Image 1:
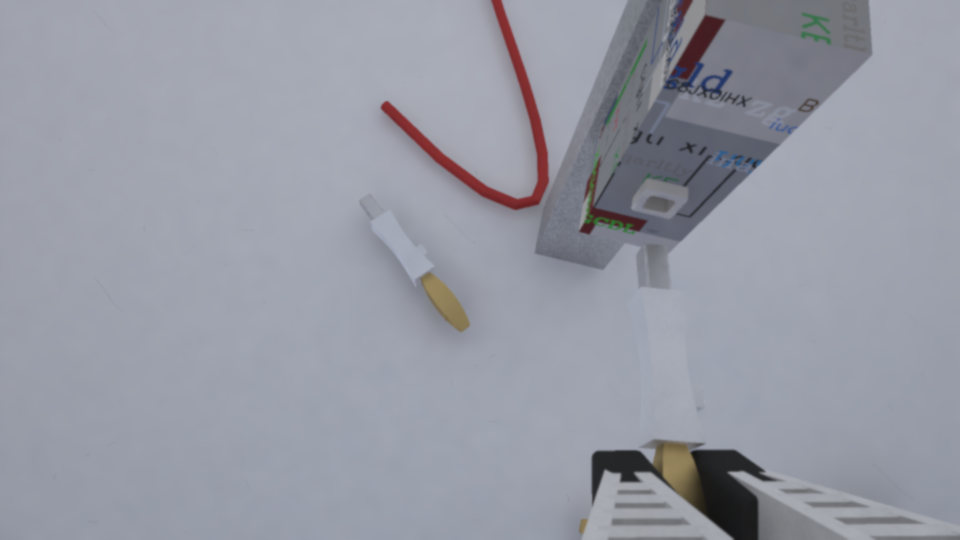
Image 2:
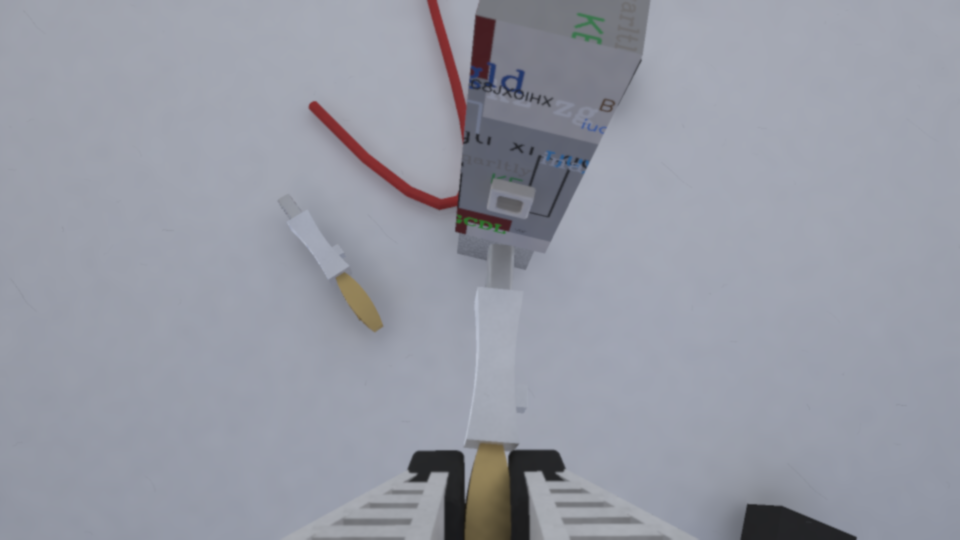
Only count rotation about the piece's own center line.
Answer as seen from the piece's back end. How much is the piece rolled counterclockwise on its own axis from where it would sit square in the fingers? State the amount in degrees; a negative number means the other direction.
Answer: -6
